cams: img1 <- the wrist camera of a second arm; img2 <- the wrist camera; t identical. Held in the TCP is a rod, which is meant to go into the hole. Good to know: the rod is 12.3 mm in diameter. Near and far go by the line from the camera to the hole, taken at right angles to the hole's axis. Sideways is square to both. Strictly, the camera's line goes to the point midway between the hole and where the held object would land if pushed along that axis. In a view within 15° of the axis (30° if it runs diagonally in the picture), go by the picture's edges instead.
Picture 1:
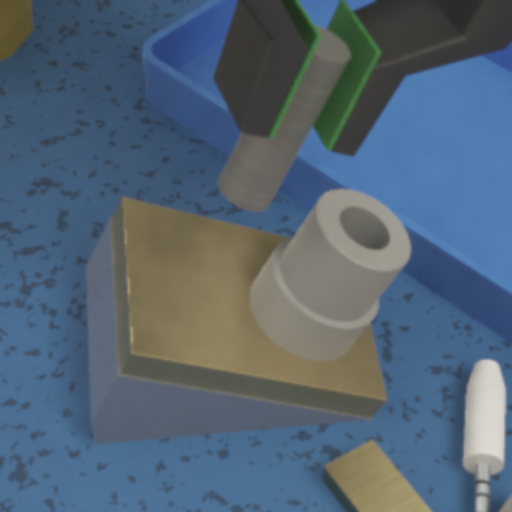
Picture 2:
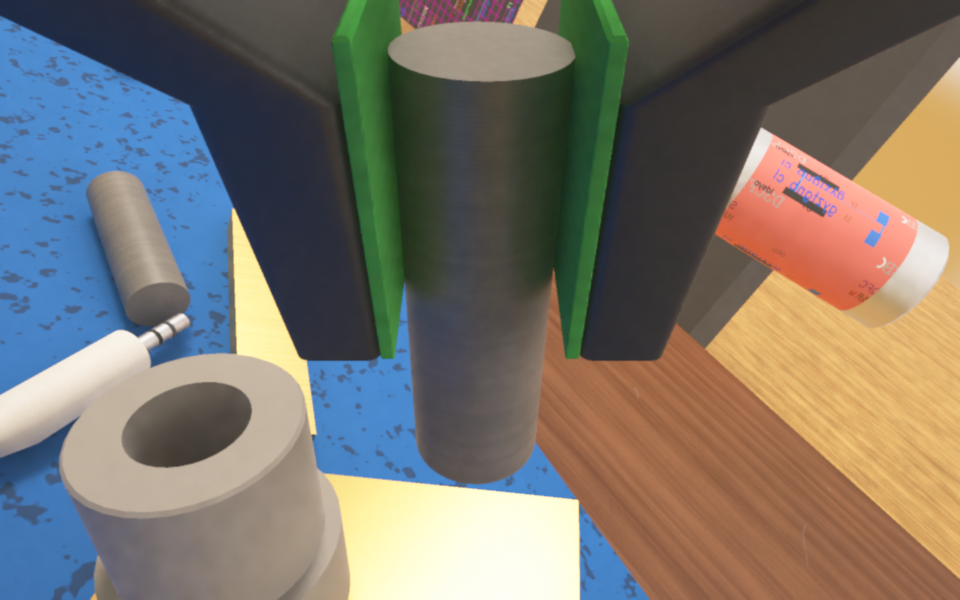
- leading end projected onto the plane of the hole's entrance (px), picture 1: x=240, y=197
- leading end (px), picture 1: x=244, y=191
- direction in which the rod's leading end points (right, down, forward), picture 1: [-0.43, 0.66, 0.62]
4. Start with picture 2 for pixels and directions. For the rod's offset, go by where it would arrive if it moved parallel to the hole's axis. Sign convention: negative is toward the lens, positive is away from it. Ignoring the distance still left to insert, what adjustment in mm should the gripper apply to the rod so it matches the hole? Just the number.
12.1
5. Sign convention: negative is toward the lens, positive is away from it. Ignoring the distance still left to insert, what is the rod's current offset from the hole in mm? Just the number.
-12.1
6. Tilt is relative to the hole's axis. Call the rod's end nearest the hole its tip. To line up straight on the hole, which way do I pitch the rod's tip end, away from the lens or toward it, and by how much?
Toward the lens, 5°
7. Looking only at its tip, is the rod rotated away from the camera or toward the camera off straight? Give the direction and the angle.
Away from the camera, 5°
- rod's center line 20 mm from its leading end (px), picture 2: x=478, y=276
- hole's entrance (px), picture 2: x=188, y=421
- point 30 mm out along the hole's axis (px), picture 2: x=105, y=154
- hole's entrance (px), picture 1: x=364, y=228
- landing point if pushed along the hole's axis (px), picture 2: x=475, y=446
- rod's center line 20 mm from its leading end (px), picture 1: x=282, y=118
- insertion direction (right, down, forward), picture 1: [-0.45, 0.59, 0.68]
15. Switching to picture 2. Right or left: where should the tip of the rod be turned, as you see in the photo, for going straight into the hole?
left
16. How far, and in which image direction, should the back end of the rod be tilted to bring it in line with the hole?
2° to the right
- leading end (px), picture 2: x=475, y=433
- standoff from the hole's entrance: 1.8 mm
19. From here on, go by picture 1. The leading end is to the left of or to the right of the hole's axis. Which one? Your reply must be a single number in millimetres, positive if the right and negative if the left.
-26.5
